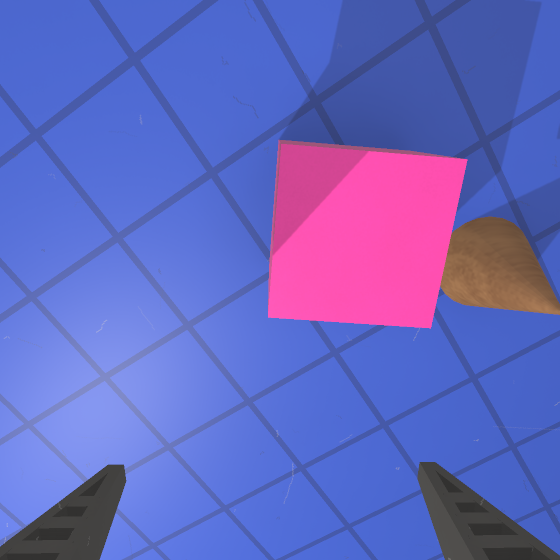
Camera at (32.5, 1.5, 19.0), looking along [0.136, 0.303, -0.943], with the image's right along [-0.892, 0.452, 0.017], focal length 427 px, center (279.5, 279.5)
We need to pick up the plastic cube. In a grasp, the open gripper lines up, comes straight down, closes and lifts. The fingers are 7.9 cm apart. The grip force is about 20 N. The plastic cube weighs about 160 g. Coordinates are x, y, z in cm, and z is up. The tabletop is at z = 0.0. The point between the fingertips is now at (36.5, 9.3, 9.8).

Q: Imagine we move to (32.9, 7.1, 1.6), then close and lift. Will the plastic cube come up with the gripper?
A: Yes

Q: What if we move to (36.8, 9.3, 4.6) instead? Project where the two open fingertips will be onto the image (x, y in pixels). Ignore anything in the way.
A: (160, 373) and (365, 372)

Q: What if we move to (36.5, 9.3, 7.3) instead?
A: (150, 414) and (393, 412)

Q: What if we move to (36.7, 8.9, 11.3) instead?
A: (89, 511) and (423, 508)

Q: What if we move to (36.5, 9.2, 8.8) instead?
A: (135, 445) and (406, 443)

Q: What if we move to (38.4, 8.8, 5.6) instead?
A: (110, 394) and (326, 393)

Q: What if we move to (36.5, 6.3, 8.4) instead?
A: (82, 360) and (365, 359)

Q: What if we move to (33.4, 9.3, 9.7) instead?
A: (224, 426) and (523, 424)
